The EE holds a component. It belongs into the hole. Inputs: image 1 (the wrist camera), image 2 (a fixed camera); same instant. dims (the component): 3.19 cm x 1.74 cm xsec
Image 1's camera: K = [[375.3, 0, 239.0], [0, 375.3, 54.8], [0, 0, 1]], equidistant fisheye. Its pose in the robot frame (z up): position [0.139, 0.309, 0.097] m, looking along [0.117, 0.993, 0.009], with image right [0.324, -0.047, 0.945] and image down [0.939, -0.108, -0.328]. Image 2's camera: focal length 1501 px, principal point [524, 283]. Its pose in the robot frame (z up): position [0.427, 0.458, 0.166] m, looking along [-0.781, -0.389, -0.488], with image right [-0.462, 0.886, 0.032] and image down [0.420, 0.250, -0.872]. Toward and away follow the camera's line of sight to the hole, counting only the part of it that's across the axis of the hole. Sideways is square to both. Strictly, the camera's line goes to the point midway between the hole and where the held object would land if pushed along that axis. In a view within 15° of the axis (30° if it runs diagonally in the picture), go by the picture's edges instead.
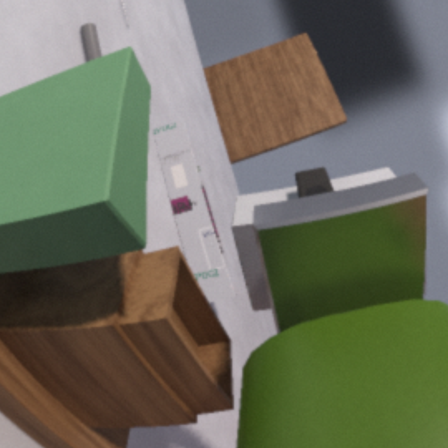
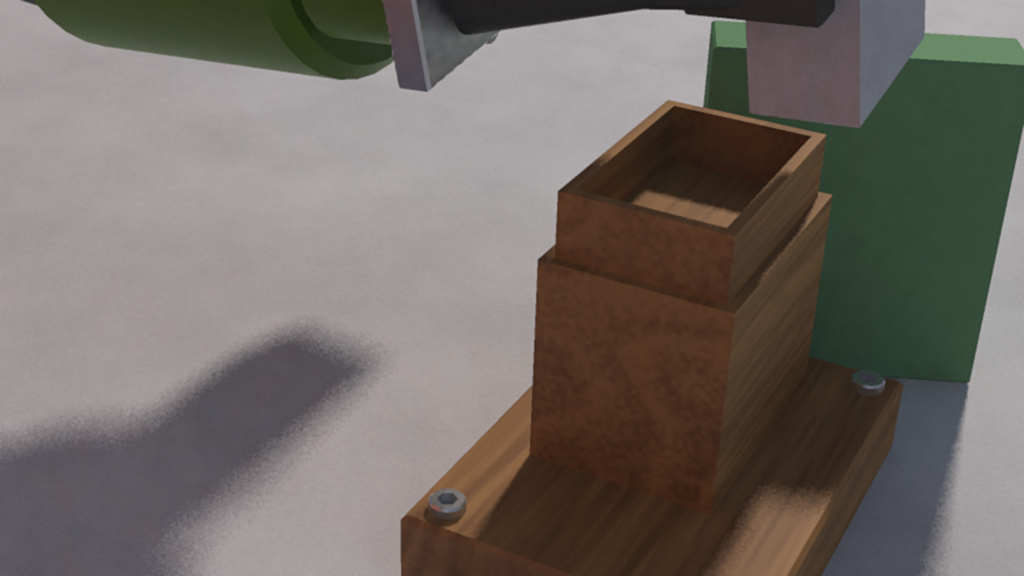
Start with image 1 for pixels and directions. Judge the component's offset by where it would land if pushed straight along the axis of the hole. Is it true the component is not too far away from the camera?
No
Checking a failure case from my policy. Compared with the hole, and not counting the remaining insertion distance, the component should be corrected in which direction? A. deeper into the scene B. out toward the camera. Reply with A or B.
B
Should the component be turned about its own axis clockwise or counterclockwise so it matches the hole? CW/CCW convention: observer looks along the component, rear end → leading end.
counterclockwise
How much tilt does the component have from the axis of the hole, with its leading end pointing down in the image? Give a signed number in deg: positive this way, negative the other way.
-10
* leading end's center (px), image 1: [244, 254]
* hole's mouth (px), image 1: [205, 331]
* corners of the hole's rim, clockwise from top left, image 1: [180, 254], [229, 340], [231, 401], [170, 317]
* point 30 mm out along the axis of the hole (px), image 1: [312, 302]
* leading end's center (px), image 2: [839, 75]
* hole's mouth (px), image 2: [698, 161]
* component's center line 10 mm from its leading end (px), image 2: [839, 17]
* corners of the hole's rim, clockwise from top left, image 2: [574, 189], [674, 105], [811, 136], [727, 227]
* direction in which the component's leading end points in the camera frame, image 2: [0.12, 0.83, 0.55]
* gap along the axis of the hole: 15 mm
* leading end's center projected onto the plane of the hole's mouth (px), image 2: [826, 165]
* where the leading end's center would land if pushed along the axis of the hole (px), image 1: [195, 268]
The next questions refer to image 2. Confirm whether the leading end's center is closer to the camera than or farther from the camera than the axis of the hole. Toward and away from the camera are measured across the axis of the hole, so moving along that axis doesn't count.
farther
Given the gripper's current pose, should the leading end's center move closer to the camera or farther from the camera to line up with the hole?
closer
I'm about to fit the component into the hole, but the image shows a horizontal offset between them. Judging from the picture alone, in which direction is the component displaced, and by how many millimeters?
Right, 21 mm.
